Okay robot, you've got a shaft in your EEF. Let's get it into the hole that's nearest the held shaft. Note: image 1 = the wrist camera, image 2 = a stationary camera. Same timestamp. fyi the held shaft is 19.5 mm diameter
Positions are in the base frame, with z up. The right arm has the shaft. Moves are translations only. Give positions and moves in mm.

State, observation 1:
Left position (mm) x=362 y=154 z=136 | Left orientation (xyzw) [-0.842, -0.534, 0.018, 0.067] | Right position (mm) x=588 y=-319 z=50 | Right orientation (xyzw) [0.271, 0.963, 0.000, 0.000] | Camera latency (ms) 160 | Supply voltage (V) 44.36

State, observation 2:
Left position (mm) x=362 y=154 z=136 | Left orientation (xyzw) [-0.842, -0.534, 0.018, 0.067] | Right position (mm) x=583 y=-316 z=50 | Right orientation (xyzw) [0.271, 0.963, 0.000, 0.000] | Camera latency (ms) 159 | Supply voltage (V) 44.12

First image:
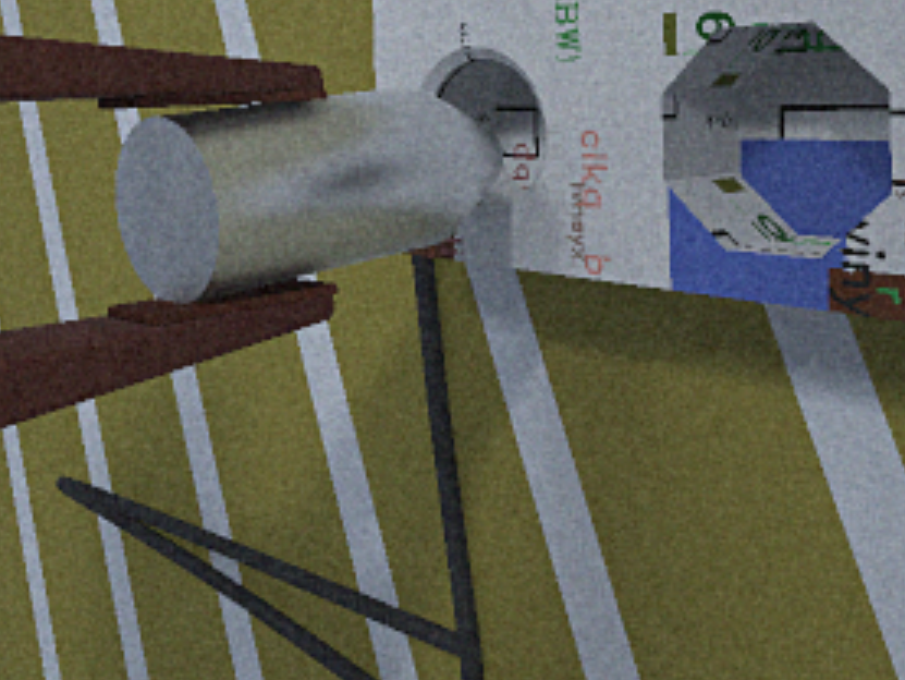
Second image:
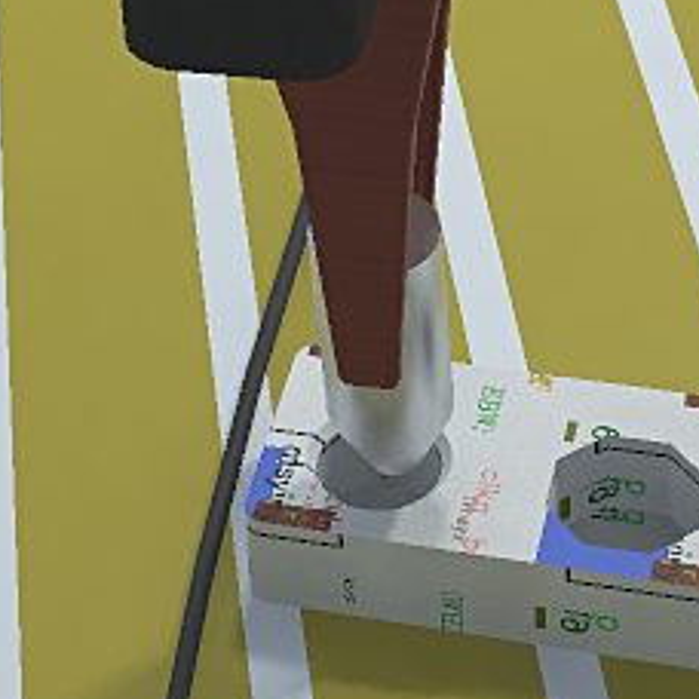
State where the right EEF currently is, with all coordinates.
x=583 y=-316 z=50
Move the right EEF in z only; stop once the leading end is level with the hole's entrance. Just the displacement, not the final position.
x=0 y=0 z=-4
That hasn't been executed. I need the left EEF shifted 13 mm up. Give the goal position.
x=362 y=154 z=149
